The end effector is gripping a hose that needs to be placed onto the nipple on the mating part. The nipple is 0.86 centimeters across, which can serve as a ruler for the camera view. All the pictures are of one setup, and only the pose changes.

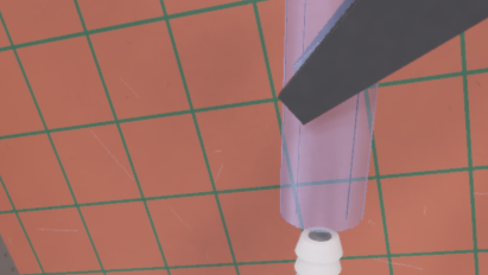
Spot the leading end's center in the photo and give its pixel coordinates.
[321, 213]
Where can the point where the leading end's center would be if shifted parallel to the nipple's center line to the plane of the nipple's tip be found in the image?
[320, 235]
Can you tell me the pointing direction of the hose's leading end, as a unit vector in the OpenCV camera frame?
[-0.06, 0.86, 0.51]
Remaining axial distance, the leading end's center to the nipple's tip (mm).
4.4 mm

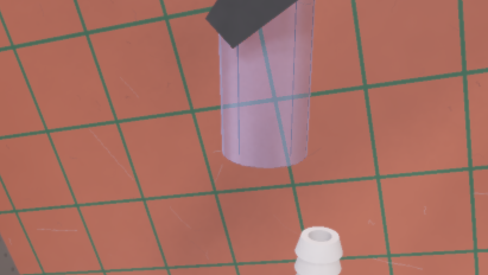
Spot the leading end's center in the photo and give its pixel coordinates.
[265, 153]
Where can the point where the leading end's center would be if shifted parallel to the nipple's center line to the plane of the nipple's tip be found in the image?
[264, 221]
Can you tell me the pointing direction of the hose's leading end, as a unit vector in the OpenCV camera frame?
[-0.06, 0.86, 0.51]
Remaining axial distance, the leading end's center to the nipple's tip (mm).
13.2 mm

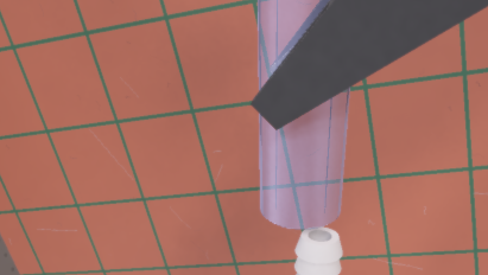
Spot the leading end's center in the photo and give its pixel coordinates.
[300, 209]
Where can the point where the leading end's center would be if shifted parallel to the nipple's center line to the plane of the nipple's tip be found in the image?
[299, 224]
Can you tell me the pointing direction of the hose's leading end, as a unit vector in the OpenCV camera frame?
[-0.05, 0.83, 0.55]
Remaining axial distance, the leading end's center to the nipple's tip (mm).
3.0 mm
